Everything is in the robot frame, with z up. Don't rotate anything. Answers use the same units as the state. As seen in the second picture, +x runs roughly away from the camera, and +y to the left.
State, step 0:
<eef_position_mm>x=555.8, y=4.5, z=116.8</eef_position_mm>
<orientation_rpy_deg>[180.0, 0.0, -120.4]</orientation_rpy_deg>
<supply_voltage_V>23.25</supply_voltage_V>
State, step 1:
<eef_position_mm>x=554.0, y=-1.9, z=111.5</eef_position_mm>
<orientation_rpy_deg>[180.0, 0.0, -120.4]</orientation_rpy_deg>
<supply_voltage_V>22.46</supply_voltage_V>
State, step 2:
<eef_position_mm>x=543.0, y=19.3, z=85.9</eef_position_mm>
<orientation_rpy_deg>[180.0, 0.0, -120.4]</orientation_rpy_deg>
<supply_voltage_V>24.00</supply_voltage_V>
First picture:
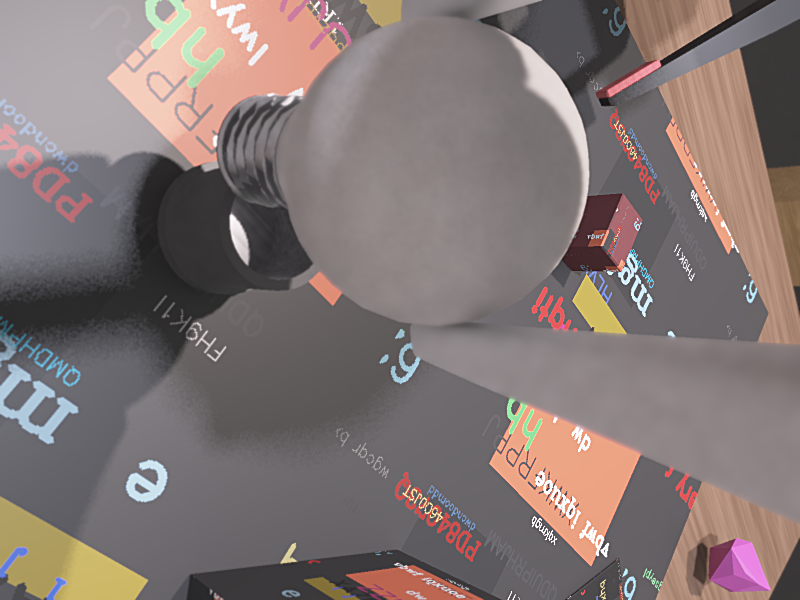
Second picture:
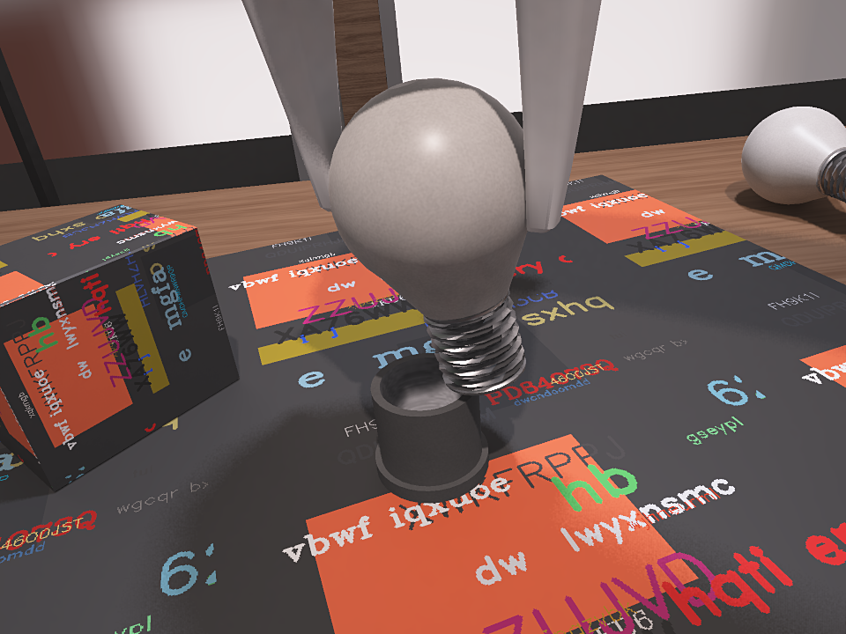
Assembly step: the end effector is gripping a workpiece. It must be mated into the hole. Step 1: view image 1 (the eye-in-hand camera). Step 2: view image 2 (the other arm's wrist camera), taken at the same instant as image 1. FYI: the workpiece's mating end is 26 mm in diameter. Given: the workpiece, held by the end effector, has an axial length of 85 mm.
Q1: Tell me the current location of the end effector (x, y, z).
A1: x=543.0, y=19.3, z=85.9

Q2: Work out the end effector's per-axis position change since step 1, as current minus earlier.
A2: x=-11.0, y=21.2, z=-25.6
